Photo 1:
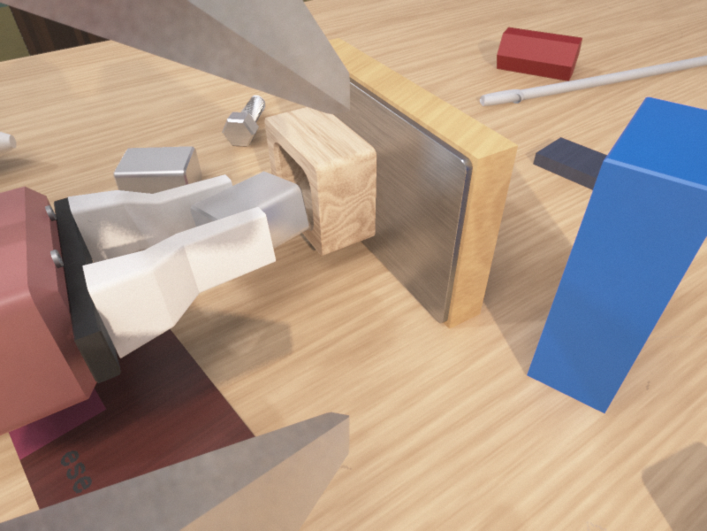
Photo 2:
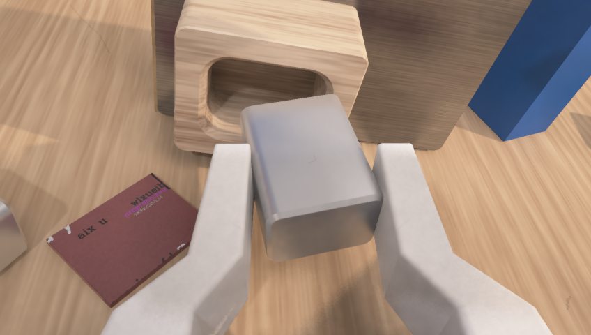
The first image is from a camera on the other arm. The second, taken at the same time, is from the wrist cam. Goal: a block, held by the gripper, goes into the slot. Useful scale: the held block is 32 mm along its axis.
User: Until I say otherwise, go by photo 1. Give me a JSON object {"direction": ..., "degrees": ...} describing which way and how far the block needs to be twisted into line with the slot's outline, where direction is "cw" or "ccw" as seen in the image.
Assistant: {"direction": "cw", "degrees": 10}
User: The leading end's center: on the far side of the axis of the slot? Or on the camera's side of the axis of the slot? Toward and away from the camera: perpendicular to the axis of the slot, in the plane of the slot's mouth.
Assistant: camera's side
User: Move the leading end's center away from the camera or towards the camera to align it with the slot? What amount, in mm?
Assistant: 5.3 mm away
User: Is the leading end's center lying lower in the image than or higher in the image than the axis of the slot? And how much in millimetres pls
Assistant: 3.8 mm lower
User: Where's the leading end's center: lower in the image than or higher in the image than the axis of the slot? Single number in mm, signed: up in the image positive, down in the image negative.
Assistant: -3.8
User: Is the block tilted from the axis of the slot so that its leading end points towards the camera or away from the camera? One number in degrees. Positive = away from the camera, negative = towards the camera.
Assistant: 11
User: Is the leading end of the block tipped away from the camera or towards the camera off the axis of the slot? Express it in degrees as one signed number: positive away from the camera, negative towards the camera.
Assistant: 11
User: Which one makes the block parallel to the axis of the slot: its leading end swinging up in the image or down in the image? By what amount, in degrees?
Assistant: 8° down
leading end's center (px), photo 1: (286, 199)
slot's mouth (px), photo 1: (293, 186)
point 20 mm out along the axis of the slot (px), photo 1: (243, 202)
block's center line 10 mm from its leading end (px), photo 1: (264, 210)
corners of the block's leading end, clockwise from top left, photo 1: (264, 171), (300, 186), (309, 227), (274, 210)
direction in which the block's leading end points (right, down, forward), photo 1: [0.73, -0.47, 0.50]
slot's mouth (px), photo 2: (263, 107)
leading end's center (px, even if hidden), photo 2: (289, 125)
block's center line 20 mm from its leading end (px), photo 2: (310, 188)
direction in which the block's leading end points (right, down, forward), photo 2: [-0.24, -0.75, 0.62]
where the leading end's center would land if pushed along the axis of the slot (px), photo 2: (289, 111)
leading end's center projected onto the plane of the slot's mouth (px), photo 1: (300, 194)
